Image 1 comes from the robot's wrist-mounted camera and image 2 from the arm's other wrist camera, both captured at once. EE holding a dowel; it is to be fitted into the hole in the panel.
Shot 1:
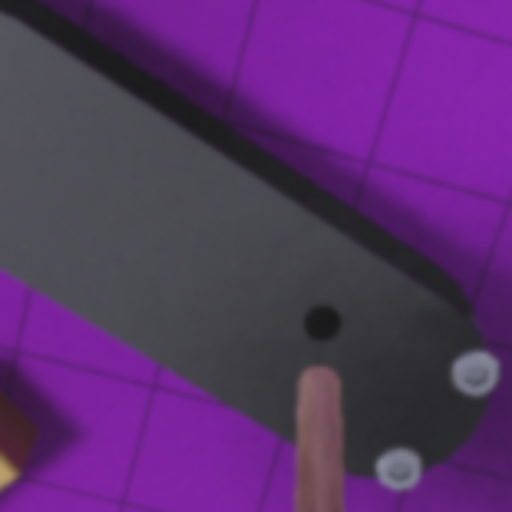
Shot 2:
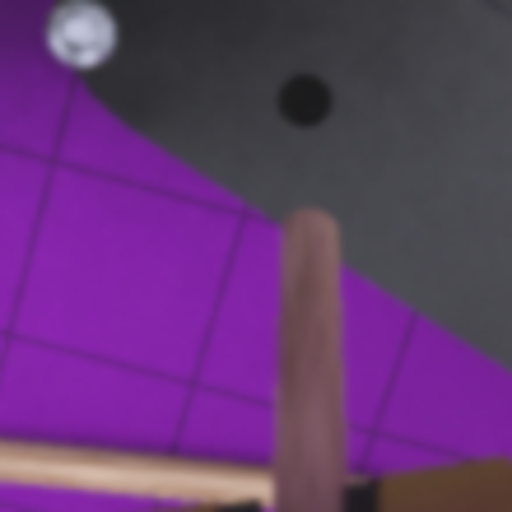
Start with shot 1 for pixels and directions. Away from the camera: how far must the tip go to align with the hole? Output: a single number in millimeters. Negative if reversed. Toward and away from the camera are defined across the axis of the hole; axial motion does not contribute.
2.9
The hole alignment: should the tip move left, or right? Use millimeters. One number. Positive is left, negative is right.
-0.6
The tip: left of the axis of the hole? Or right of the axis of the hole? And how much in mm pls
0.6 mm left
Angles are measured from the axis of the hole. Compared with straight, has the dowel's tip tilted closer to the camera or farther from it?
Farther from the camera.
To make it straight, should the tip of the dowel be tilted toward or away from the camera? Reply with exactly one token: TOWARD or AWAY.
TOWARD
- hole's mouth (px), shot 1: [322, 323]
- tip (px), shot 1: [319, 384]
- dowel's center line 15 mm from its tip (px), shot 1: [319, 443]
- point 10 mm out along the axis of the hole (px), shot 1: [323, 353]
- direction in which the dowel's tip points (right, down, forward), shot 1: [0.00, -0.40, 0.92]
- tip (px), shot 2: [309, 235]
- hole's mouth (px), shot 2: [304, 101]
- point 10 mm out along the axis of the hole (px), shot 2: [303, 136]
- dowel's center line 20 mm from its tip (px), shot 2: [309, 351]
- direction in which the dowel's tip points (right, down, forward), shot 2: [0.00, -0.40, 0.92]
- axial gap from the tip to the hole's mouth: 25.6 mm
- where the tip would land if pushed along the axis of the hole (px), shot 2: [312, 131]
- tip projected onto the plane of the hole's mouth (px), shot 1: [317, 301]
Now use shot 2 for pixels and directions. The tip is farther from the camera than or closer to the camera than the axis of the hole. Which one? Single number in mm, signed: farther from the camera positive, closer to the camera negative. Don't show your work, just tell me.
2.9
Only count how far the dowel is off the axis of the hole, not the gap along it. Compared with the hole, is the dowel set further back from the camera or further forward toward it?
Further back
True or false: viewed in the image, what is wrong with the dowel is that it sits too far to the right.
True
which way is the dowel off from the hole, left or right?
right
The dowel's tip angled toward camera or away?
toward
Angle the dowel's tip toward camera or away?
away
